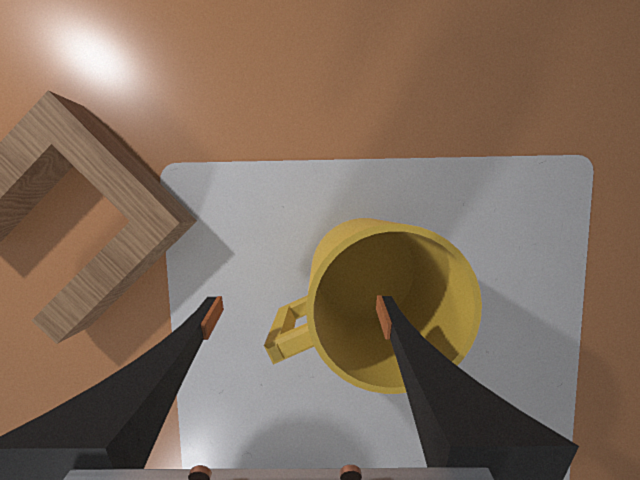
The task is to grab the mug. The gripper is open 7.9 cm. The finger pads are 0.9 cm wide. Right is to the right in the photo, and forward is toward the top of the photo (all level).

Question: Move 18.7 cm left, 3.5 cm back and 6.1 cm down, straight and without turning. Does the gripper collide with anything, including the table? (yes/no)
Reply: yes

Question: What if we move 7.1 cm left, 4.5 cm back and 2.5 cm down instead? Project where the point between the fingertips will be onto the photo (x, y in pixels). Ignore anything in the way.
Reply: [188, 360]

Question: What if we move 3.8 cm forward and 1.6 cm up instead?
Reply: [296, 230]
